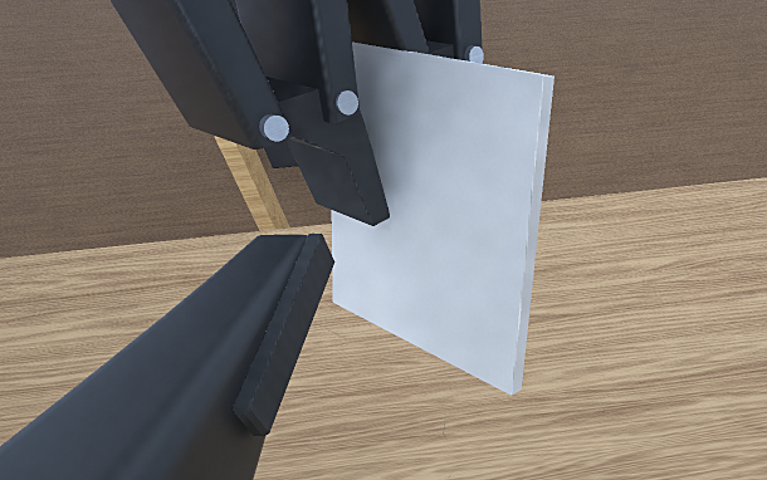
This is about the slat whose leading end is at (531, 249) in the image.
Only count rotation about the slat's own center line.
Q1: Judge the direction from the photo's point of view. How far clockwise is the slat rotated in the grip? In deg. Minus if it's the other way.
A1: 18
